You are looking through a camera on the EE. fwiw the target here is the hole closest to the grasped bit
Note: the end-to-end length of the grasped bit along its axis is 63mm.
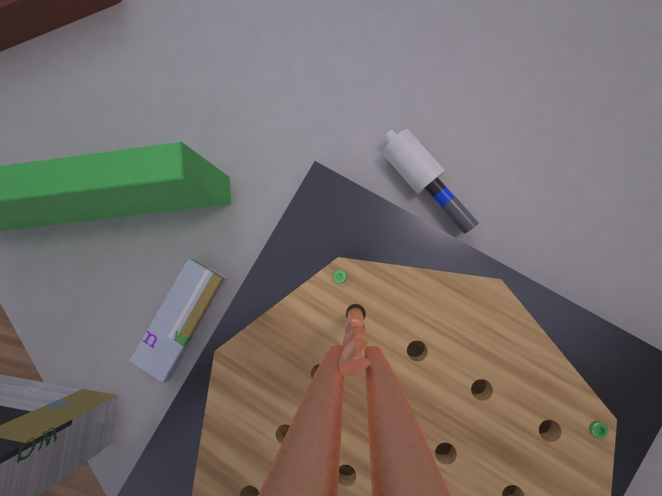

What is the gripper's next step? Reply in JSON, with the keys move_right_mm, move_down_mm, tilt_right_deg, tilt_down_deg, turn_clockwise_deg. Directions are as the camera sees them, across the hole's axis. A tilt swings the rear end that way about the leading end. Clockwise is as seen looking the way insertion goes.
{"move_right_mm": 0.1, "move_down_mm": -0.5, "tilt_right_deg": 0, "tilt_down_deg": 0, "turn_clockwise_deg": 0}
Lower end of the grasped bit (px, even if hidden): [355, 315]
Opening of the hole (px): [355, 313]
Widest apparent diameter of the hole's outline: 20 px
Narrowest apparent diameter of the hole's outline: 20 px
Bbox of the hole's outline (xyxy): [345, 303, 365, 323]
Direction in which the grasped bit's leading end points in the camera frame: [0.08, 0.07, 0.99]
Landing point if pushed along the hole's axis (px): [355, 315]
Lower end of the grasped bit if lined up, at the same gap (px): [355, 313]
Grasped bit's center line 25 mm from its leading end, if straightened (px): [355, 327]
